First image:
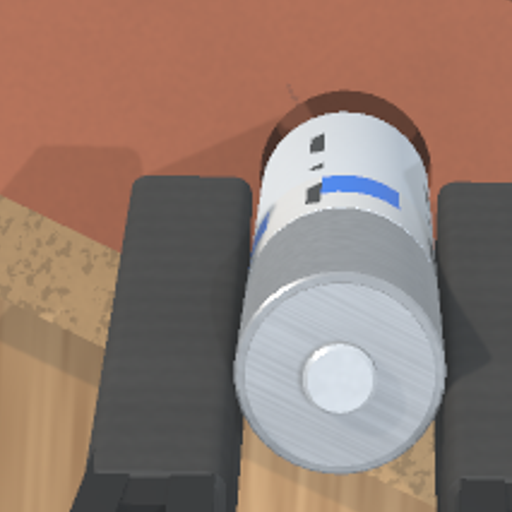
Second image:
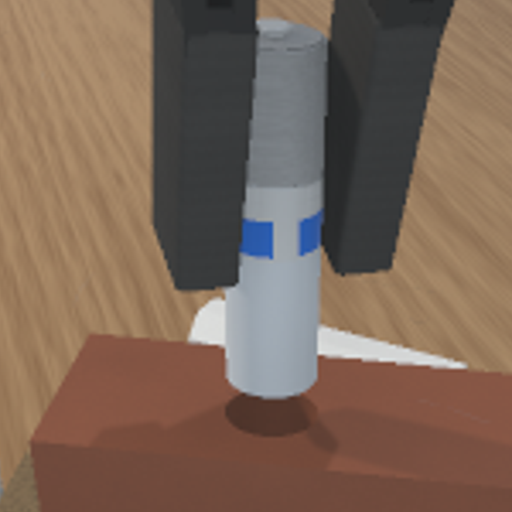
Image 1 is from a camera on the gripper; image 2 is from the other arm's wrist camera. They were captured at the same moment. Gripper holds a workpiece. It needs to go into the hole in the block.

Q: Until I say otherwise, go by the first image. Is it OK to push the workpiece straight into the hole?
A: Yes. It's lined up and straight, so push it straight in.
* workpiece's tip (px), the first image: [345, 192]
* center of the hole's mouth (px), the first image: [345, 174]
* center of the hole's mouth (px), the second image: [271, 411]
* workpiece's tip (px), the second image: [271, 376]
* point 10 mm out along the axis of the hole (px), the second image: [272, 356]
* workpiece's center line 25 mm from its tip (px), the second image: [272, 222]
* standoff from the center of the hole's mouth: 6.4 mm
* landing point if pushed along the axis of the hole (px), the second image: [271, 411]
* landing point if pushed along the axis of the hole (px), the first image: [345, 174]
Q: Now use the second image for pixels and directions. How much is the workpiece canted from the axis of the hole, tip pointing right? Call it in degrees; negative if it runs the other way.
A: 0
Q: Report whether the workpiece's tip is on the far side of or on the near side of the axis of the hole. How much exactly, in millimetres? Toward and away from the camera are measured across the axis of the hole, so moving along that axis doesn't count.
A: 0.0 mm
